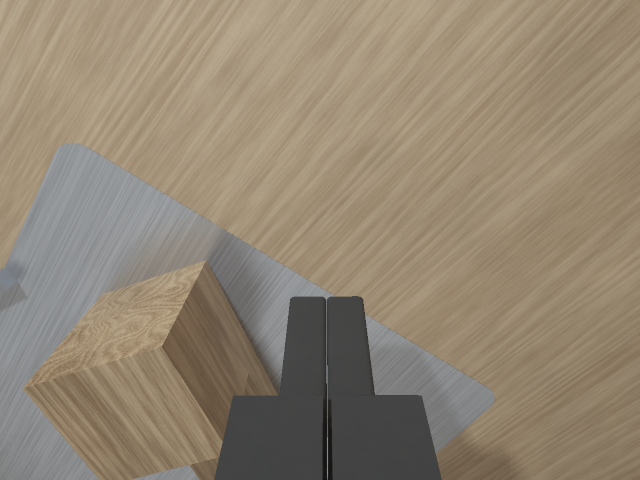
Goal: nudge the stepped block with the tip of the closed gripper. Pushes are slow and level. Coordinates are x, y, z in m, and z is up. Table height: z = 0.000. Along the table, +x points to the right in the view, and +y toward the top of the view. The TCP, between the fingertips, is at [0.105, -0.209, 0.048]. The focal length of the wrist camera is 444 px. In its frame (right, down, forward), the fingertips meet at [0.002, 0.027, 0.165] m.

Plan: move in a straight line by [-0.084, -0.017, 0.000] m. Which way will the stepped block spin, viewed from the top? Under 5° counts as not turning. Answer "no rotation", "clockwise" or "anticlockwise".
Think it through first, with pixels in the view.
The push goes from [326, 311] to [108, 346].
In the view, it goes mostly left.
The center of mass is at [183, 386]. Projected to the push's height, it's at [167, 425].
The push's line passes above the center of mass.
Pushing left, above the center of mass, turns it counterclockwise.
Answer: anticlockwise

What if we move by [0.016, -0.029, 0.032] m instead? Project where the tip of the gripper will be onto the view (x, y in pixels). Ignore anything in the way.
[374, 439]

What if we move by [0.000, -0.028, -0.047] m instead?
[325, 305]

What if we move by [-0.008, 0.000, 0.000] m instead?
[306, 311]
